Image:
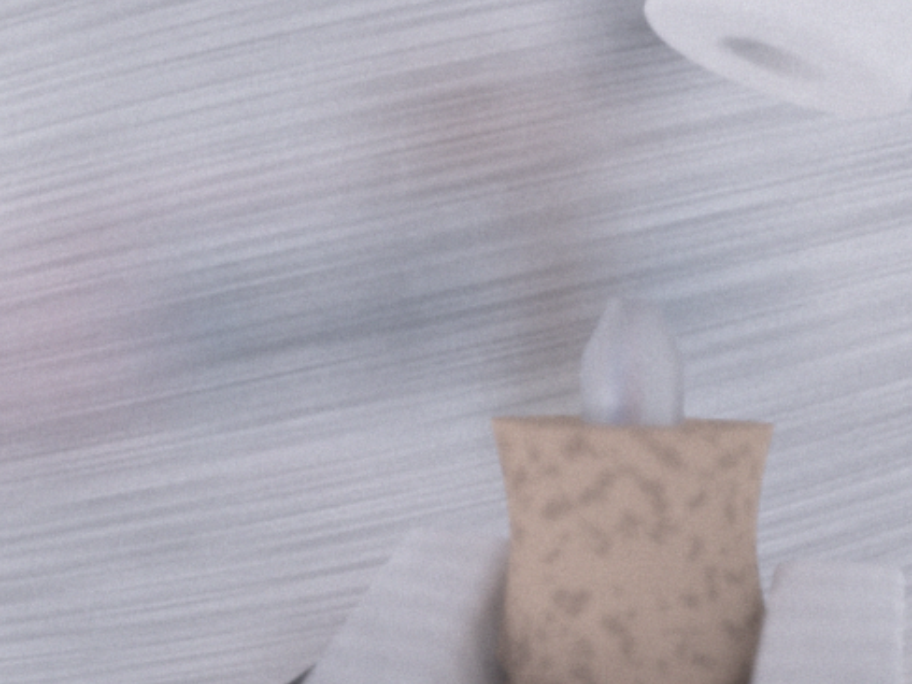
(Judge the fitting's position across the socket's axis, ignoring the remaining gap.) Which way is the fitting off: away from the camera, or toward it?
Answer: away

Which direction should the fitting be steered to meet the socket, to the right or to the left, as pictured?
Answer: It should be steered to the right.

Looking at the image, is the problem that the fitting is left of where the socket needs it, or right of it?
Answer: It's left of it.

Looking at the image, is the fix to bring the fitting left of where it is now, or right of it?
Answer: The fix is to bring it right.

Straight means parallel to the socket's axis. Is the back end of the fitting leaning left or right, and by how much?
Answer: Right, 18°

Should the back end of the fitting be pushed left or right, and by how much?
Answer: Left, 18°
